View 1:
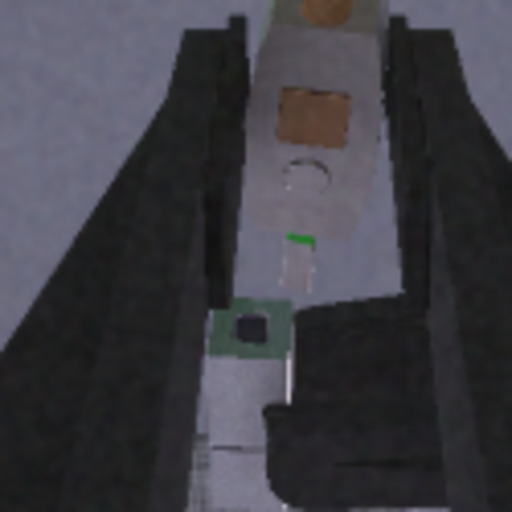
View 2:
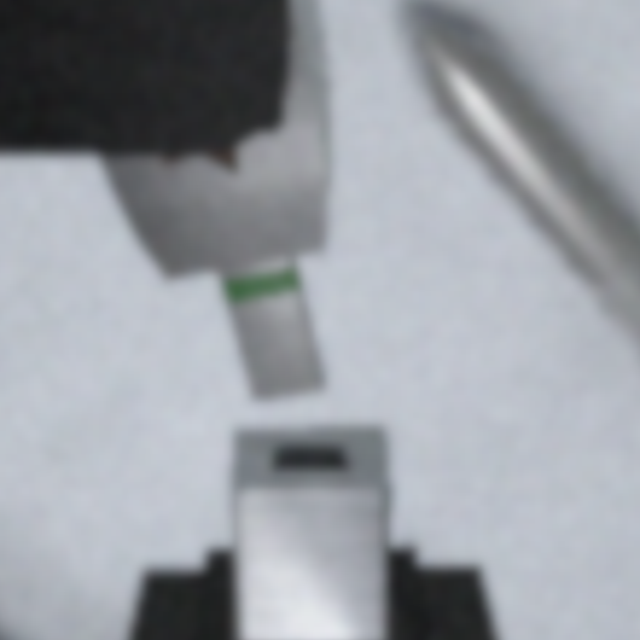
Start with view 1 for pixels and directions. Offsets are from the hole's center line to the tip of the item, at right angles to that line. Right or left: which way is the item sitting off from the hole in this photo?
right

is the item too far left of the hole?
no

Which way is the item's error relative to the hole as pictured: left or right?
Right

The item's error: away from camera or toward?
Toward the camera.

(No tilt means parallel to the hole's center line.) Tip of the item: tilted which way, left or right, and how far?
3° to the left

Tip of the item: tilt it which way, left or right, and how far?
3° to the right

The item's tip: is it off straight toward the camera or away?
Away, by 12°.

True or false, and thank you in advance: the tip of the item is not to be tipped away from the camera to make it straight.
True

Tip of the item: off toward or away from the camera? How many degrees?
Away, 12°
